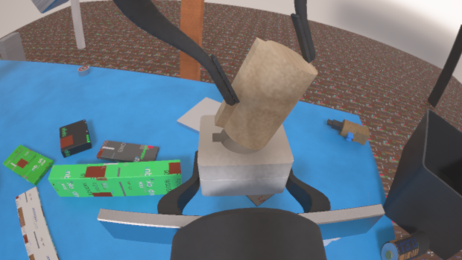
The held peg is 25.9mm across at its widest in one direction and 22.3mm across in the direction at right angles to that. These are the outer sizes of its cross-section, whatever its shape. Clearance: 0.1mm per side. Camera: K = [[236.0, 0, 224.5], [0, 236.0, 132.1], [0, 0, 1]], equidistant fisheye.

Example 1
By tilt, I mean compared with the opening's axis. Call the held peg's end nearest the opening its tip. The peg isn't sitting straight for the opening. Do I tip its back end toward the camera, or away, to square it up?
Toward
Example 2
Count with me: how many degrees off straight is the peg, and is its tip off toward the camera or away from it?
4 degrees, toward the camera.
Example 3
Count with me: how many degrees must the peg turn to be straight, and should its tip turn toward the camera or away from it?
4 degrees, away from the camera.
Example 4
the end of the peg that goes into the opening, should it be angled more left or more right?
right
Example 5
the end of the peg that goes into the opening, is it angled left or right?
left
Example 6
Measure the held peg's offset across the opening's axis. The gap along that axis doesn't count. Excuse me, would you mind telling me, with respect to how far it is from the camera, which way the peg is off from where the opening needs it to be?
Too near the camera
